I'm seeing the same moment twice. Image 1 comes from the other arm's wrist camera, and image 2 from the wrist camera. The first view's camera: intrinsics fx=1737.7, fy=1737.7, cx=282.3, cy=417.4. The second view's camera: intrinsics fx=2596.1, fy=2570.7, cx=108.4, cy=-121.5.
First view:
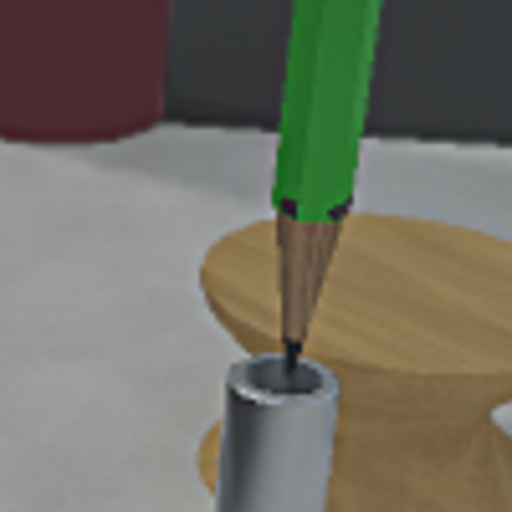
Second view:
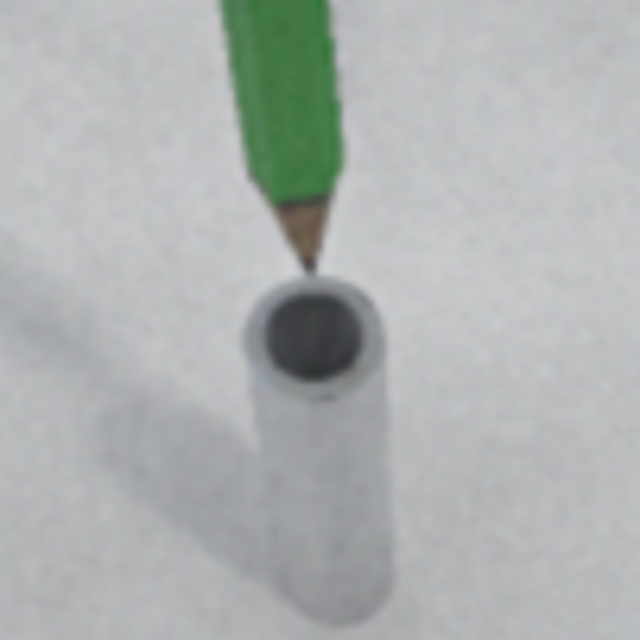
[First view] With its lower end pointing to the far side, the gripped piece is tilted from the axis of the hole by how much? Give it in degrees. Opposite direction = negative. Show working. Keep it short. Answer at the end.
If it were straight, the gripped piece would be seen about 65° from end-on
It's seen about 65° from end-on
Its back end leans 65 - 65 = 0°
Answer: 0
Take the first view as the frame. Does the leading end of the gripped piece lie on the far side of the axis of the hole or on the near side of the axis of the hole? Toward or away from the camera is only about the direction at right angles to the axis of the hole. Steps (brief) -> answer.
The first view: lower end at (289, 375), hole at (284, 376)
The second view: lower end at (310, 273), hole at (314, 336)
Let g be the gap along the axis, d the offset away from the first view's camera, and s the offset to the right in the first view
s ≈ 0.5 mm
In the first view it looks 0.2 mm out along the axis: 0.9 g + 0.43 d = 0.2
In the second view it looks 5.1 mm out along the axis: 0.43 g - 0.89 d + 0.14 s = 5.1
Solving: g = 2.4 mm, d = -4.5 mm
Answer: Near side
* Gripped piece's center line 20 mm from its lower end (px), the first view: (314, 180)
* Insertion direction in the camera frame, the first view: [-0.10, 0.89, 0.45]
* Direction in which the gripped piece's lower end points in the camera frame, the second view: [0.12, 0.58, 0.80]
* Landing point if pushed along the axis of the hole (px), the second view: (311, 286)
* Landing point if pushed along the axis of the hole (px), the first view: (286, 397)
